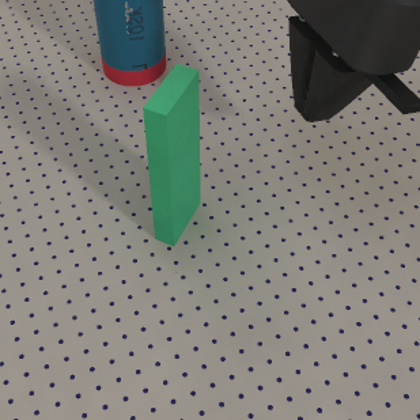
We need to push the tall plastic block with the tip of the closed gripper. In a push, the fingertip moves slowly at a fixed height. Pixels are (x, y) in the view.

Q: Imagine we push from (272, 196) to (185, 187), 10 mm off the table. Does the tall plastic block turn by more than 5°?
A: Yes.
